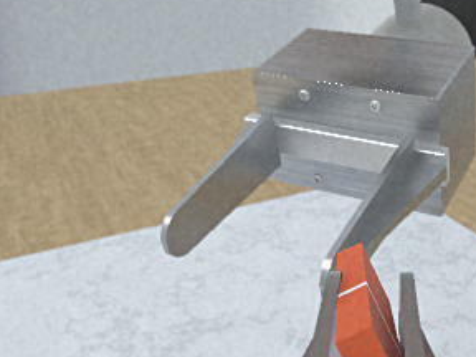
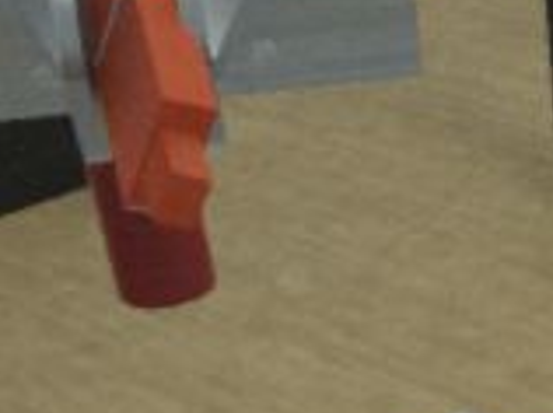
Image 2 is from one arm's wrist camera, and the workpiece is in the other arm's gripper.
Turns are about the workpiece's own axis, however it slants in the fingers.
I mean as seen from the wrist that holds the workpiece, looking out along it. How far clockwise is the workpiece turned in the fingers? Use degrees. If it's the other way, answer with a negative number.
-26
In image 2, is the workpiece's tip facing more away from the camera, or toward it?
Toward
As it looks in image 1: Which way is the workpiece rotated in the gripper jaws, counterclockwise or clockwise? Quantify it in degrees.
26° counterclockwise
